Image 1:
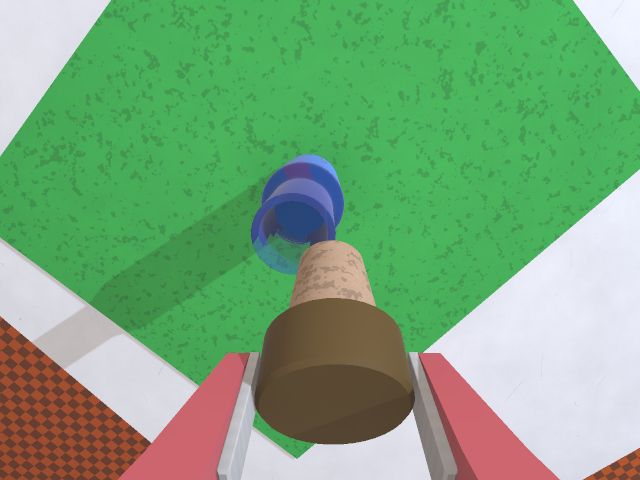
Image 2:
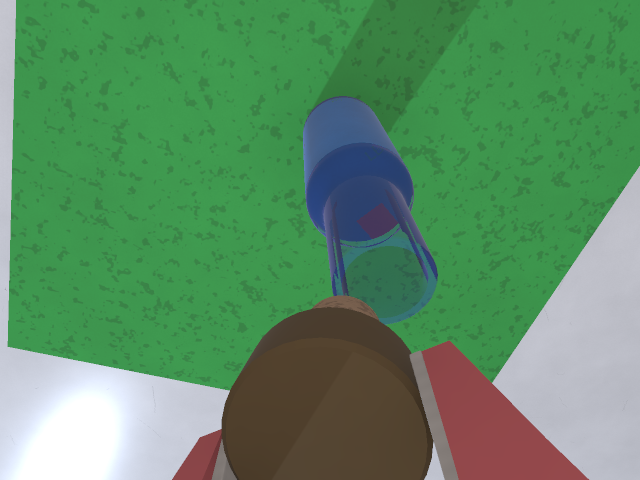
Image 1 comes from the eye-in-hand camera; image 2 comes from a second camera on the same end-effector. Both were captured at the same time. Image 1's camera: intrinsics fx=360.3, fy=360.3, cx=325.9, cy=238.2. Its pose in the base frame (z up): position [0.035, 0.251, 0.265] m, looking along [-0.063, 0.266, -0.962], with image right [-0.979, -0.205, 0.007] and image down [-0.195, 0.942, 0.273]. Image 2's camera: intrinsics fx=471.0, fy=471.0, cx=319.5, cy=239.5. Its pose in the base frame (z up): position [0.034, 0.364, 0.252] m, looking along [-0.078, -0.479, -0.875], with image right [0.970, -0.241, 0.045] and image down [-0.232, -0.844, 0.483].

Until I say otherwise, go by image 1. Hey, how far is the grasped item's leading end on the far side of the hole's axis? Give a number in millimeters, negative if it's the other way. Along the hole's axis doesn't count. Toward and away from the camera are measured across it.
2.9
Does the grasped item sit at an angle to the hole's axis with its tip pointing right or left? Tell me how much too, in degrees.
2° left
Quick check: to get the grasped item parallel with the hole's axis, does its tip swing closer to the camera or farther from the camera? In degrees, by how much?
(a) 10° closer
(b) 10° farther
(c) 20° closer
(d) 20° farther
d
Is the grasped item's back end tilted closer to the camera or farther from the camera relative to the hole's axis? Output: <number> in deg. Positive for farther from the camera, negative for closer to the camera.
20
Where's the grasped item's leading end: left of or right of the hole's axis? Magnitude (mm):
13.4 mm right
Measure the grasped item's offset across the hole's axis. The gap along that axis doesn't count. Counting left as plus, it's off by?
-13.4 mm
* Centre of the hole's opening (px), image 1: x=293, y=235
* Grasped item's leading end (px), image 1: x=331, y=265
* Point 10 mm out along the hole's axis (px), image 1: x=290, y=243
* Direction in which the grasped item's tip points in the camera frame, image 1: [0.00, -0.59, 0.80]
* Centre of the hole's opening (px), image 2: x=385, y=283
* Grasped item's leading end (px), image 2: x=342, y=333
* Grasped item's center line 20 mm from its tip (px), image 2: x=336, y=369
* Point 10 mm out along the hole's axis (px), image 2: x=391, y=305
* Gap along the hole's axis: 18.7 mm
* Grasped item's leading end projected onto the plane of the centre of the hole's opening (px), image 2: x=336, y=289
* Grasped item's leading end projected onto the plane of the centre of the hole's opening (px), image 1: x=330, y=247
